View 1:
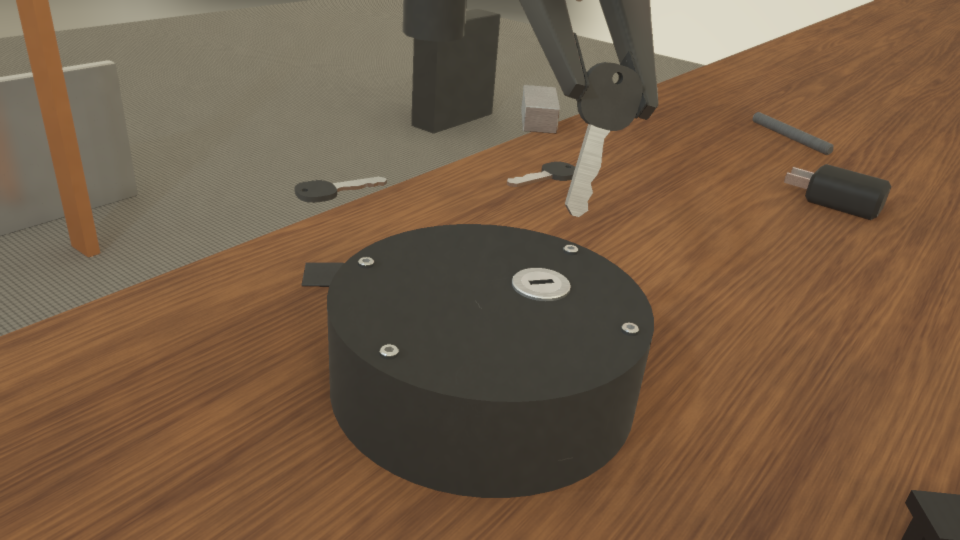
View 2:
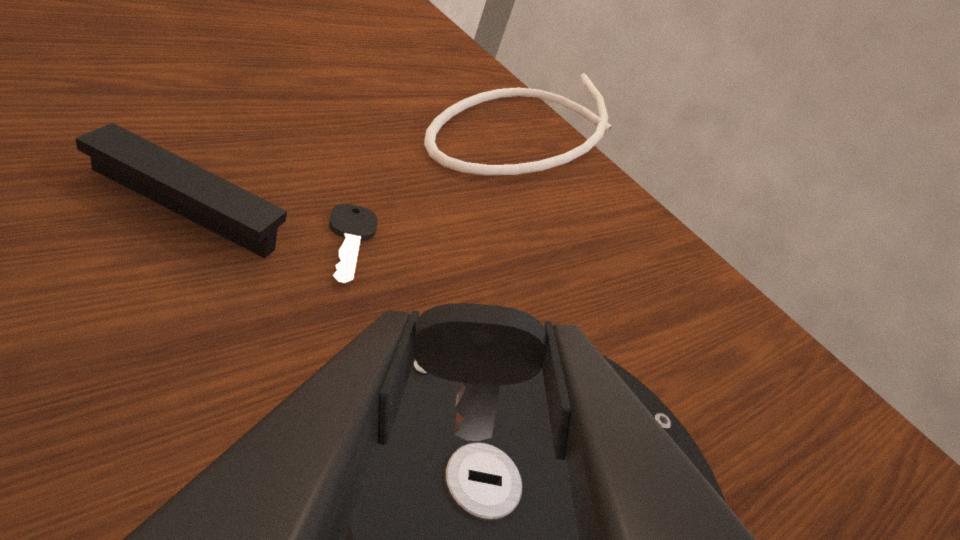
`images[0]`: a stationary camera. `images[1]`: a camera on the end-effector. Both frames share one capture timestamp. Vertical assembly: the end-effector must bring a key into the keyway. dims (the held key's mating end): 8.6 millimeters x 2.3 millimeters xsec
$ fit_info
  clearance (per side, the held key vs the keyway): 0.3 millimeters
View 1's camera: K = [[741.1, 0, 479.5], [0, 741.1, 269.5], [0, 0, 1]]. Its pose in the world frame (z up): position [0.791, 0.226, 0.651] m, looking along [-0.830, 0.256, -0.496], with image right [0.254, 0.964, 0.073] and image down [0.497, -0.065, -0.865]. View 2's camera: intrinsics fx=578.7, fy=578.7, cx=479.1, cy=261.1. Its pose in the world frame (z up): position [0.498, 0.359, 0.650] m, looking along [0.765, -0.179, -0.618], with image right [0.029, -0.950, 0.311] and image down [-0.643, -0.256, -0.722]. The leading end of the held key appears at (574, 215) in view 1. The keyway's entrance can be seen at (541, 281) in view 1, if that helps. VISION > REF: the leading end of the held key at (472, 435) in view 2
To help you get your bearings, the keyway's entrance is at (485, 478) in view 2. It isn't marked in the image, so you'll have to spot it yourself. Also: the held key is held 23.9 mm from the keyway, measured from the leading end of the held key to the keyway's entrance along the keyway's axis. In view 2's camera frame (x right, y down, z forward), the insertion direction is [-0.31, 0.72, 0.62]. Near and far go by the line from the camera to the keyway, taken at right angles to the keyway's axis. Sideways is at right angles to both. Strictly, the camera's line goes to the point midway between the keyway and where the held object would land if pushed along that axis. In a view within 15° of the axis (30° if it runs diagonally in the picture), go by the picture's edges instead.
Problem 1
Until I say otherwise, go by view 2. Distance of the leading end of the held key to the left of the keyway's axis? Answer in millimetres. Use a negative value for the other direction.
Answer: 8

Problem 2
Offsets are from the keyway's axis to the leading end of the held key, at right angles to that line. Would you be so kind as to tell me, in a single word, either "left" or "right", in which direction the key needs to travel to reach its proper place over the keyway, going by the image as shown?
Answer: right

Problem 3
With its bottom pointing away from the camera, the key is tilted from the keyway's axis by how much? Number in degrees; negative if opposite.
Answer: 19

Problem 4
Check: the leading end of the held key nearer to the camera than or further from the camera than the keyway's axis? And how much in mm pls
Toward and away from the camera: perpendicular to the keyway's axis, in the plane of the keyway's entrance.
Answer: 9 mm nearer

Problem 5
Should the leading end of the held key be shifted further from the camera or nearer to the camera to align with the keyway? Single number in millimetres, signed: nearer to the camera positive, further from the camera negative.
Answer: -9

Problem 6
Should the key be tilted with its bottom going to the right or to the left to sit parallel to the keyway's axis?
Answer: left

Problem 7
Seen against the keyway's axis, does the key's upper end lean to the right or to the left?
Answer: left

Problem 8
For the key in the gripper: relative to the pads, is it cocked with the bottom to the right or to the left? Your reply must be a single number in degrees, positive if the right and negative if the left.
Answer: 0

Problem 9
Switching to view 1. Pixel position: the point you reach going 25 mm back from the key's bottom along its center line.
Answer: (595, 146)

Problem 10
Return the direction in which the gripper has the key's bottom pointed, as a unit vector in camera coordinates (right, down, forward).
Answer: [-0.26, 0.94, 0.21]

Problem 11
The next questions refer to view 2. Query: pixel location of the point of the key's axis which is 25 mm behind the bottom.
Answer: (476, 389)

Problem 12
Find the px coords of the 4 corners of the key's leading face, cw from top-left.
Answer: (467, 430), (478, 431), (477, 441), (466, 440)

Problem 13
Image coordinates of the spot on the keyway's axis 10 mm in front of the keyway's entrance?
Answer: (497, 458)

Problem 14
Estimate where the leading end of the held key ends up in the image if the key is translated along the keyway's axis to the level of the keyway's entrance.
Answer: (443, 486)

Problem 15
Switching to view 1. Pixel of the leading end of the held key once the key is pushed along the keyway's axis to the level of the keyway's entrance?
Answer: (565, 273)

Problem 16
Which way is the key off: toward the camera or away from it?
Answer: Away from the camera, 8 mm.

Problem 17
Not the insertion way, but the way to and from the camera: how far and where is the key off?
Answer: 8 mm too far from the camera

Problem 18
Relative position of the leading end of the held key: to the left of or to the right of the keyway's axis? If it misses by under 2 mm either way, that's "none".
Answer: right

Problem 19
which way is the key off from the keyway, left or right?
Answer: right
